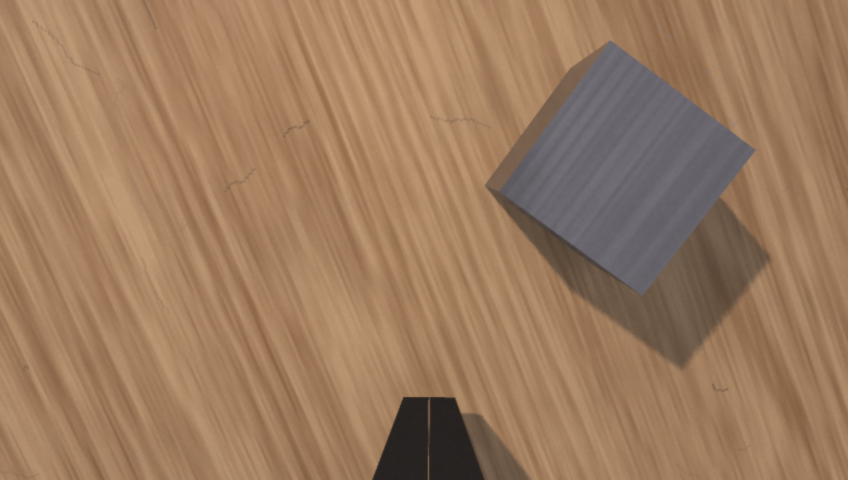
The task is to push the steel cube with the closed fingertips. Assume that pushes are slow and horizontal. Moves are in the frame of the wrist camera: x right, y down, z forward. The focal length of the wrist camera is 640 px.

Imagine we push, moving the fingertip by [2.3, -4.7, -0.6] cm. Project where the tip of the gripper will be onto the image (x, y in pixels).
[534, 200]

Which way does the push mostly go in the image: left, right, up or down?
up

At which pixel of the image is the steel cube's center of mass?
[602, 170]

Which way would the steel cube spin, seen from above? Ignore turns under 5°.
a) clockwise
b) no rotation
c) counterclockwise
a

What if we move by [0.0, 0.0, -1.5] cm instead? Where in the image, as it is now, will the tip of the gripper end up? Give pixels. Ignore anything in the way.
[429, 428]
